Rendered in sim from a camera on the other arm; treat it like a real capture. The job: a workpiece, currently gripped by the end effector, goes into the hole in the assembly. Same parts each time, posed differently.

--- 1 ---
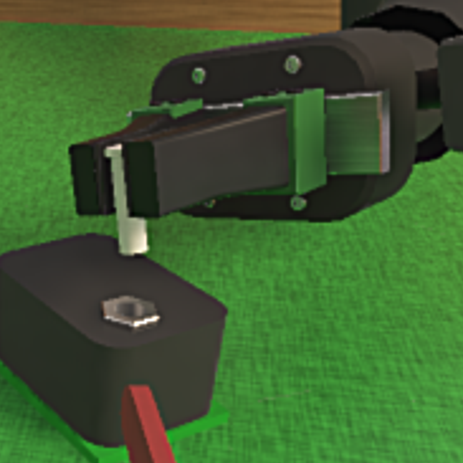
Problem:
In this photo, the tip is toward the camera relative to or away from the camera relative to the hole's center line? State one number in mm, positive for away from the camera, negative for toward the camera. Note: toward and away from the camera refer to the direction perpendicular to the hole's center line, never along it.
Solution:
0.4
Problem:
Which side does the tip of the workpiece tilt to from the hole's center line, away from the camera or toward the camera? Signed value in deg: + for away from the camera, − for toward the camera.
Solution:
-11
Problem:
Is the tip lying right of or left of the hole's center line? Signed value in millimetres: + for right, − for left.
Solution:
-0.7
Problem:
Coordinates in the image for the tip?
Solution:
[133, 250]

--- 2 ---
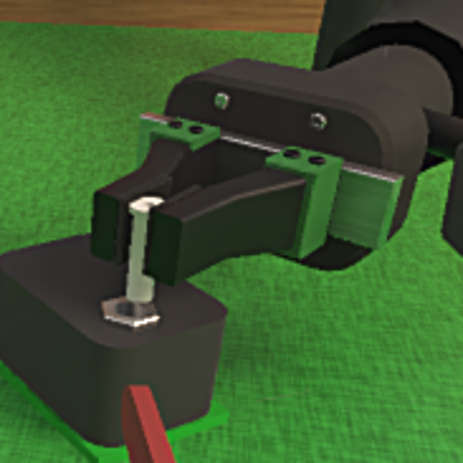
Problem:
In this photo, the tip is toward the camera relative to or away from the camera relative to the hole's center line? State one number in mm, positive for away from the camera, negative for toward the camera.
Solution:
4.0
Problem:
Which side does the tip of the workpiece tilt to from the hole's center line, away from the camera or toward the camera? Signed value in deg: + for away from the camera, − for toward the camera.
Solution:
2
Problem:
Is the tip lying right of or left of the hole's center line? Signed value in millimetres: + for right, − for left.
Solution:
2.5
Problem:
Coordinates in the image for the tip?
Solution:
[139, 296]

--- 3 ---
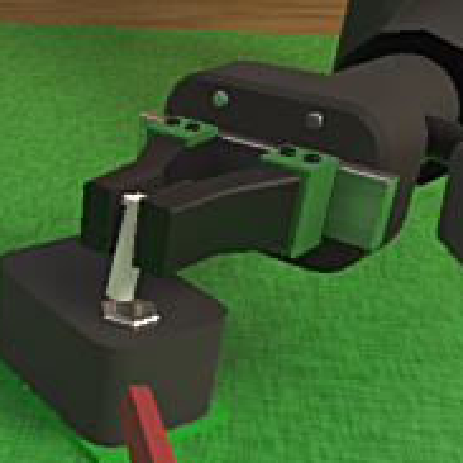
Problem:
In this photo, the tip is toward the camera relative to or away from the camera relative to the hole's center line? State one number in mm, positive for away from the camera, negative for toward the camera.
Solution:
0.1
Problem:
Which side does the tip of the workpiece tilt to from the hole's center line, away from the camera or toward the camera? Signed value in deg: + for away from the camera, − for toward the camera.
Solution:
-9
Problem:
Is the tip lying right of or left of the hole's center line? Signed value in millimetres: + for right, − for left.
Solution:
-3.6
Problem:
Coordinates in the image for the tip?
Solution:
[119, 296]

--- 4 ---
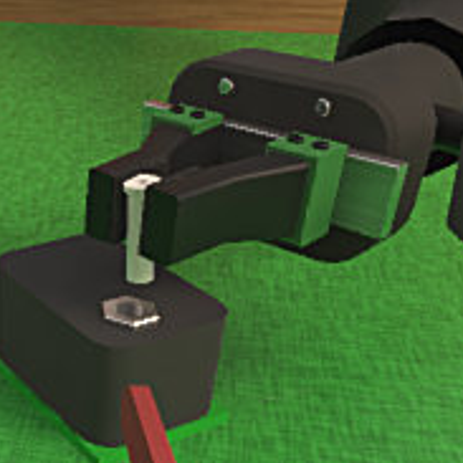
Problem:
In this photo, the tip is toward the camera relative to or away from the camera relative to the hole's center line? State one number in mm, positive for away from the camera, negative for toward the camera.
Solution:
2.3
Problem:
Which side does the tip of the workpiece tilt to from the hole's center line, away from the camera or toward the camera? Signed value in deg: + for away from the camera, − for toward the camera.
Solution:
2
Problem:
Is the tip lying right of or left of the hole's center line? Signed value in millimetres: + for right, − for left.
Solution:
1.9
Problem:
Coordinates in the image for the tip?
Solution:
[139, 277]

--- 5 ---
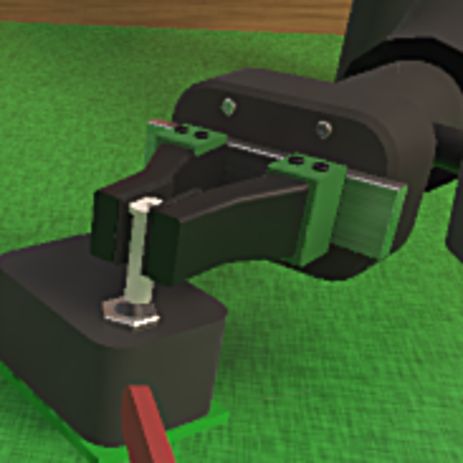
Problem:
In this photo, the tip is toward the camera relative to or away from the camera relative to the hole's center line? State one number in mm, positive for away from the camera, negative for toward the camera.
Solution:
3.0
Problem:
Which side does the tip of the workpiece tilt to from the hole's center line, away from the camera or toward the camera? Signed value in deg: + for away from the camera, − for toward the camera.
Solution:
0
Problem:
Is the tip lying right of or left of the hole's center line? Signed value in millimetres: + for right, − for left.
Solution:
2.1
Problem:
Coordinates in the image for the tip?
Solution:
[138, 298]

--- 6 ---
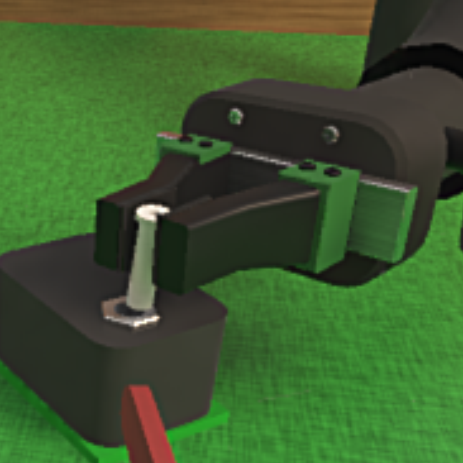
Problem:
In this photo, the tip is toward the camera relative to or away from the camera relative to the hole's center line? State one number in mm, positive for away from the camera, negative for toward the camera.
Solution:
3.8
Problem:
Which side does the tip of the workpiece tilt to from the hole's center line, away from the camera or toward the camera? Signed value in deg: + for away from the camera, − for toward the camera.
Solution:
2
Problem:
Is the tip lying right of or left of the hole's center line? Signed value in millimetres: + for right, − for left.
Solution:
2.7
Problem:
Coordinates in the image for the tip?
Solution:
[139, 303]

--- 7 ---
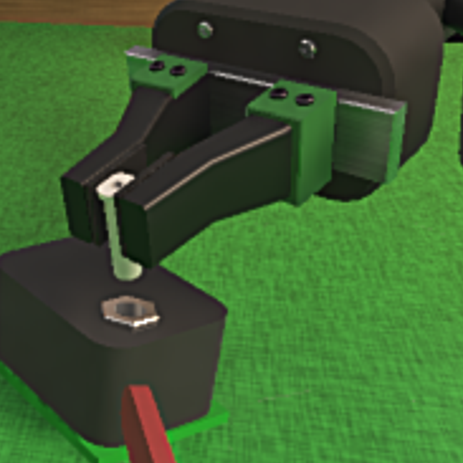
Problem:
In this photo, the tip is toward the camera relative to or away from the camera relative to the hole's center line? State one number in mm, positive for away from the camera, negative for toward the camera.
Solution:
-2.4
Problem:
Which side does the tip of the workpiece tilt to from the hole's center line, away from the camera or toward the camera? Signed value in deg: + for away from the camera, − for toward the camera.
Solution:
14
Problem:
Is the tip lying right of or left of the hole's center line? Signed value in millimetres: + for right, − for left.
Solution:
-1.8
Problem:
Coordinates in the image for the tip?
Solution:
[127, 271]
